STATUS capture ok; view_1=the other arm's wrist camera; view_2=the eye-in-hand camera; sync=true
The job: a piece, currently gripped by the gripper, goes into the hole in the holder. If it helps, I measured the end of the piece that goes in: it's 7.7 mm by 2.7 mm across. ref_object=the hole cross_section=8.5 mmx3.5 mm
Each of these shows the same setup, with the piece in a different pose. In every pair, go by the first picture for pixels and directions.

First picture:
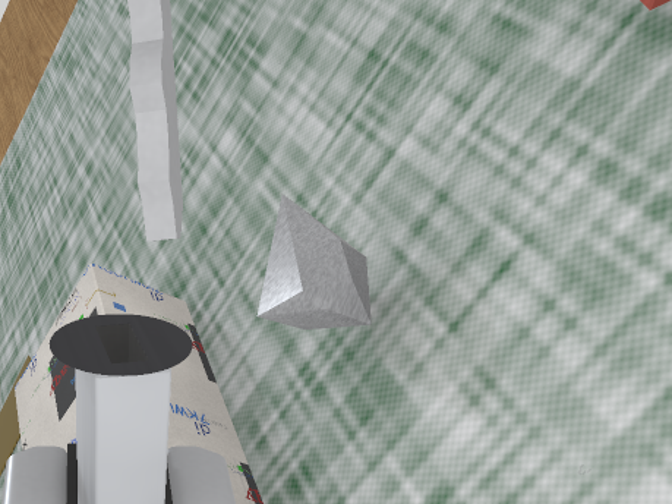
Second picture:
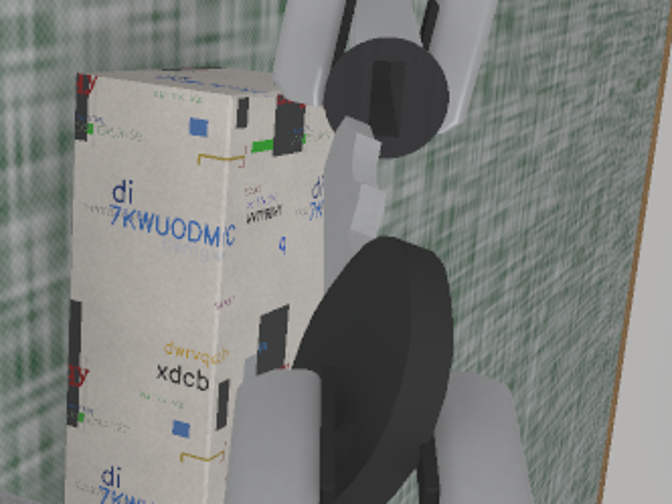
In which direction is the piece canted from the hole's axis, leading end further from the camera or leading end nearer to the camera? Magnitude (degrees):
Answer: 19° nearer
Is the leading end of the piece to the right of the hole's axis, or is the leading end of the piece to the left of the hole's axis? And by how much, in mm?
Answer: 3.7 mm right
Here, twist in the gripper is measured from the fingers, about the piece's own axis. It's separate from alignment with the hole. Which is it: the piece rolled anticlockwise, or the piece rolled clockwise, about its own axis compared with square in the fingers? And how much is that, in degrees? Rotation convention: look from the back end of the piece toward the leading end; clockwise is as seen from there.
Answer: 27° clockwise
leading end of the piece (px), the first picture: x=163, y=239
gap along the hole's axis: 9.9 mm

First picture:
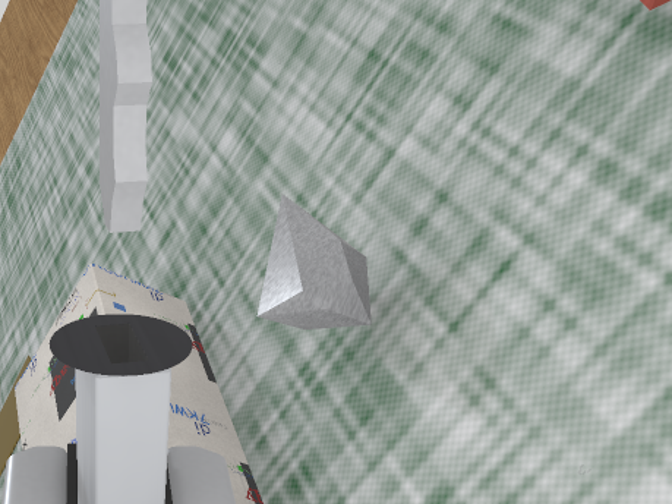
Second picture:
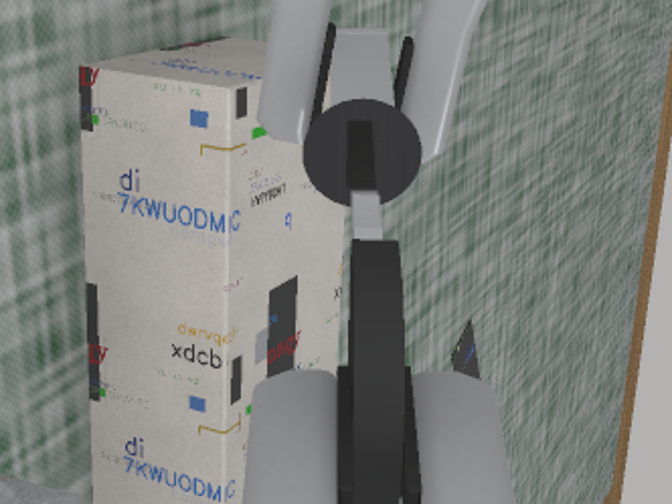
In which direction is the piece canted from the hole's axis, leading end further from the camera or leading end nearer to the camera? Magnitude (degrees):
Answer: 0°
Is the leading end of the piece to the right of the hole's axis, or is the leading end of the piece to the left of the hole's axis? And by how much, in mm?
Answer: 0.0 mm
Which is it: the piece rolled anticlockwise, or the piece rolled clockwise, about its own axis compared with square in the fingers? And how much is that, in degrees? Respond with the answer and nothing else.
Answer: 0°
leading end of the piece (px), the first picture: x=122, y=227
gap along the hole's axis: 11.3 mm

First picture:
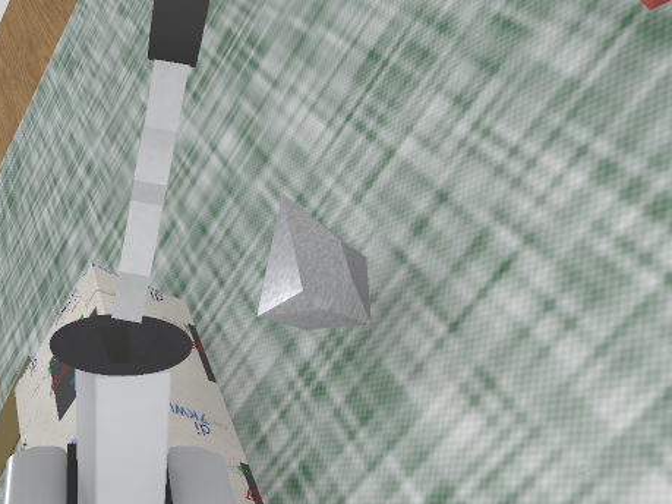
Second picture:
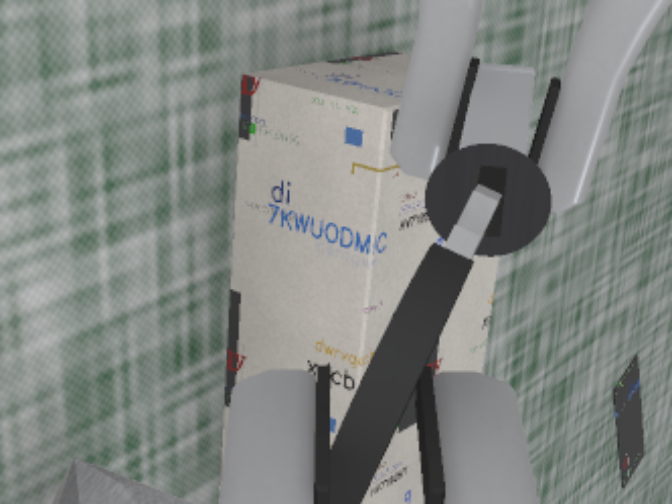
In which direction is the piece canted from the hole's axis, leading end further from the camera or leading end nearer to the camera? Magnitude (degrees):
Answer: 4° nearer
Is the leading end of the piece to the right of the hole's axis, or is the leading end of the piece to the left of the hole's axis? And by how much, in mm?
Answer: 0.6 mm right
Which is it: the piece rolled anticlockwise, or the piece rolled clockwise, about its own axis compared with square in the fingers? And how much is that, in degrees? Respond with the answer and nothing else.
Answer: 16° clockwise
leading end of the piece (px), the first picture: x=127, y=316
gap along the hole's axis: 3.8 mm

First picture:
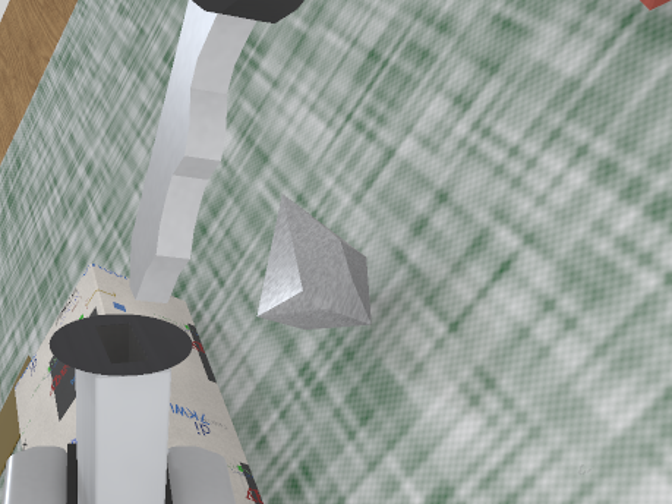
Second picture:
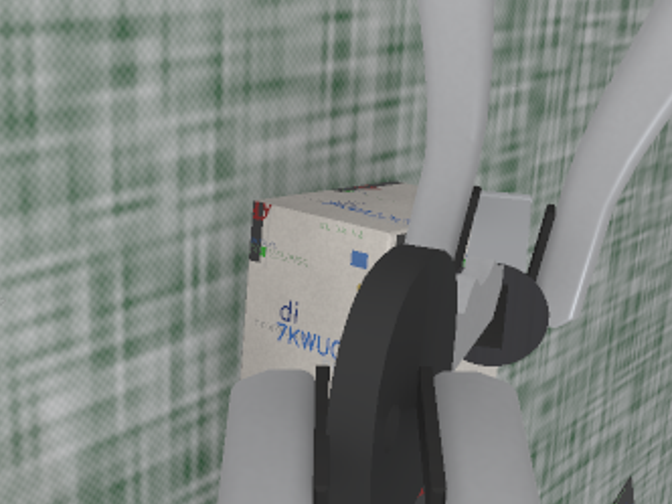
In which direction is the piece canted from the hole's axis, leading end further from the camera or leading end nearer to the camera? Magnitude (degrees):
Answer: 4° further
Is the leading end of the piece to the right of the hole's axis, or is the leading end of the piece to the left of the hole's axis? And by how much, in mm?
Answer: 2.3 mm right
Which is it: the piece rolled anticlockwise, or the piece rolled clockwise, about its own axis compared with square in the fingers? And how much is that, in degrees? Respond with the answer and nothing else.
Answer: 2° clockwise
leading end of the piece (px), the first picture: x=148, y=294
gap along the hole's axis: 8.7 mm

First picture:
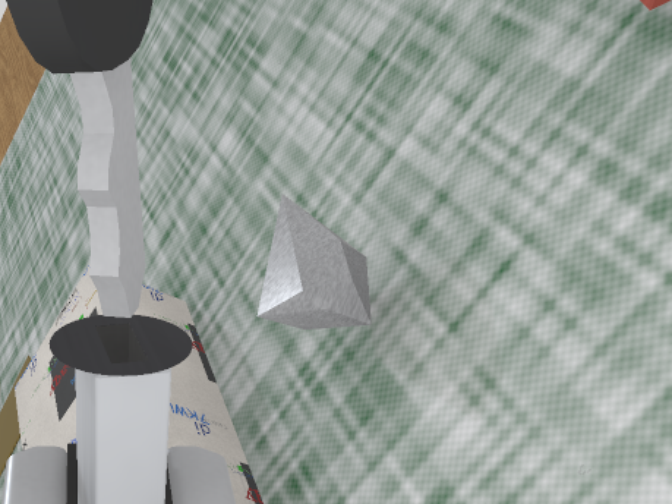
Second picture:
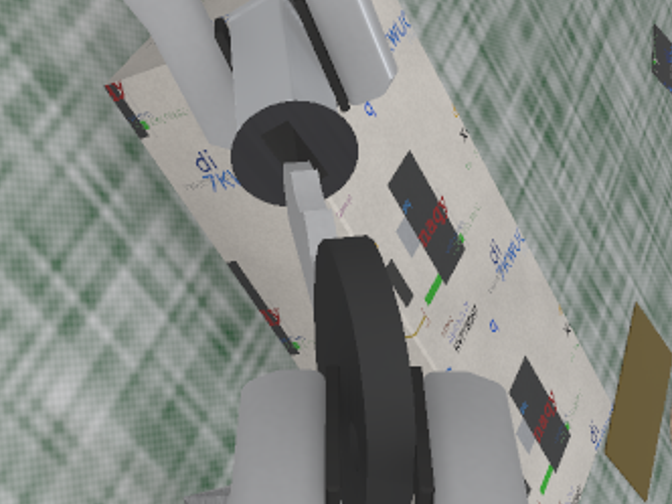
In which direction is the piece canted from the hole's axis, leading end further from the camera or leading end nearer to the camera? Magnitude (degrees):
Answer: 2° further
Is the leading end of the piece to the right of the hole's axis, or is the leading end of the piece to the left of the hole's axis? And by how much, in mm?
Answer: 0.0 mm
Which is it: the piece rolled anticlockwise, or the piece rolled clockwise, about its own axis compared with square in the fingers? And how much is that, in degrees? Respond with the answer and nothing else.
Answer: 0°
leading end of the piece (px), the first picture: x=120, y=311
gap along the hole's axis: 3.4 mm
